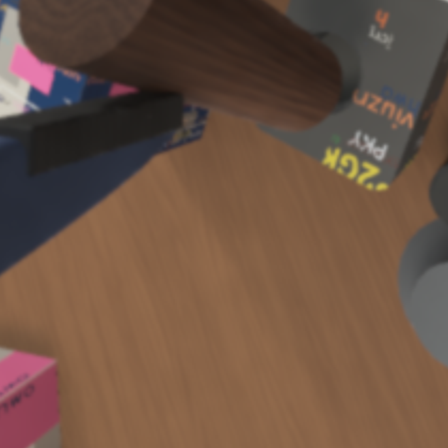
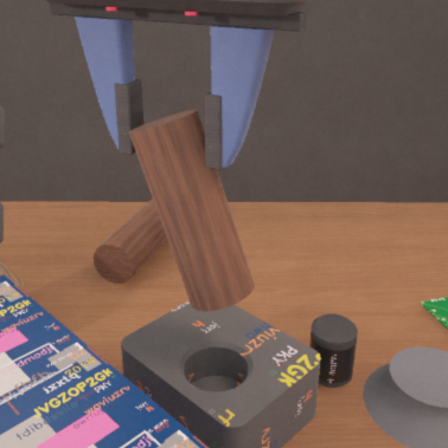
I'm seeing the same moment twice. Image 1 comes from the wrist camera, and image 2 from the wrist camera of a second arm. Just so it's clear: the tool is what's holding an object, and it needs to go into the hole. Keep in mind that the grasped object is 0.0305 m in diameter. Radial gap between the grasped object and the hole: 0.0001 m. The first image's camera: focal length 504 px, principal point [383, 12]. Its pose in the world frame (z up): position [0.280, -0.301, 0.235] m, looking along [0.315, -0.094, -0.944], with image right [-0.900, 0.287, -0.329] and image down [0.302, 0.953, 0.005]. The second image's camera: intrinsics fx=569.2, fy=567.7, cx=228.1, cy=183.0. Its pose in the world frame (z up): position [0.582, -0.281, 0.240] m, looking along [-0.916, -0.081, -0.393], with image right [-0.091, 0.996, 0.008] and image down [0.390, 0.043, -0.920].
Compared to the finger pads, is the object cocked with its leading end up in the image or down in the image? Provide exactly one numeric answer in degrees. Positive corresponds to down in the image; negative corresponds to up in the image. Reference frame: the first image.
+20
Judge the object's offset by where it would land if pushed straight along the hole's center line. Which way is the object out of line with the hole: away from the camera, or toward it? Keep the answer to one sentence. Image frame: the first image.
It is out of line toward the camera.
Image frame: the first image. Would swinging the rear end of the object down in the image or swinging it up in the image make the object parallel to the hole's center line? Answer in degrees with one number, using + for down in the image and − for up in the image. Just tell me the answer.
+19
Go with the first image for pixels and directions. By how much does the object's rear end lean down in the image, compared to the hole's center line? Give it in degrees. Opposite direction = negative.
-19
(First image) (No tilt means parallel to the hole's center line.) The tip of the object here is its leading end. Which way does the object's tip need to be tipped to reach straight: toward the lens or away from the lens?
Toward the lens, by 7°.
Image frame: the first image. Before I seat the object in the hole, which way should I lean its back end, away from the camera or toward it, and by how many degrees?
Away from the camera, by 7 degrees.
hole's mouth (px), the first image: [322, 71]
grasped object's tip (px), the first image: [298, 83]
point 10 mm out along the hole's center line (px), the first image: [310, 74]
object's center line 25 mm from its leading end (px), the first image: [259, 64]
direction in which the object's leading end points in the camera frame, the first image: [0.29, 0.34, 0.90]
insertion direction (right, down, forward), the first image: [0.33, -0.01, 0.94]
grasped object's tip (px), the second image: [222, 293]
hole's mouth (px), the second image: [216, 364]
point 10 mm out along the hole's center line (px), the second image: [216, 347]
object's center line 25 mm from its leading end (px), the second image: [205, 244]
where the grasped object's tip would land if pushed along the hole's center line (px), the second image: [222, 353]
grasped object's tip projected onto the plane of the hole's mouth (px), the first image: [341, 71]
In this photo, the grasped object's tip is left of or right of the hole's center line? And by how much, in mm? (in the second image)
3.0 mm right
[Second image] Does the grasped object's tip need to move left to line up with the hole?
yes
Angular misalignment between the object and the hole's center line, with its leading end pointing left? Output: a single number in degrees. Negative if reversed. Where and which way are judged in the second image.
-18
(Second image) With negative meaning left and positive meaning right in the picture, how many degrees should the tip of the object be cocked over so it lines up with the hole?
-18°
